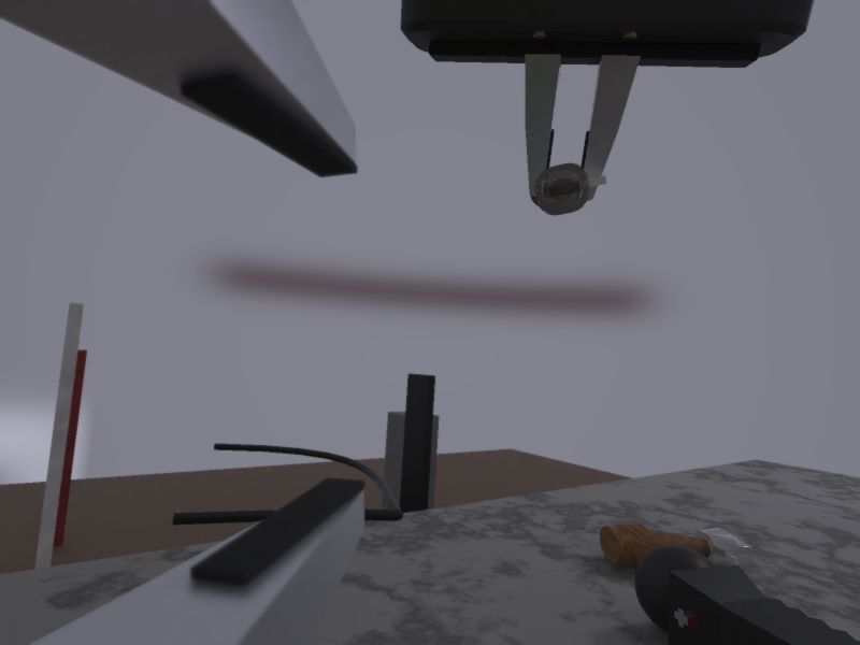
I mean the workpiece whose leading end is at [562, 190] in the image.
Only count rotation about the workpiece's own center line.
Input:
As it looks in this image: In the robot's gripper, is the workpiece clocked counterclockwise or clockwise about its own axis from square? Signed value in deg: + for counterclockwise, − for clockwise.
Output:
17
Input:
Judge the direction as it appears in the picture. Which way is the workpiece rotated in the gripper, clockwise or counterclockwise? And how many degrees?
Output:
Counterclockwise, 17 deg
